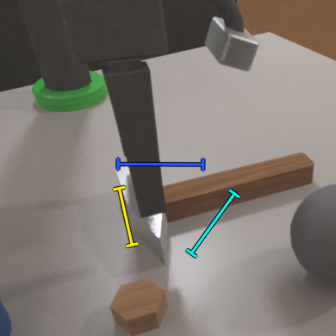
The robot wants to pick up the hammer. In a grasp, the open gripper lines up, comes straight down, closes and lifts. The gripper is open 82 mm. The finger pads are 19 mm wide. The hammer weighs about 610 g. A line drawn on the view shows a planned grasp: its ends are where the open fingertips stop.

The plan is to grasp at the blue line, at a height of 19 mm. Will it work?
No.
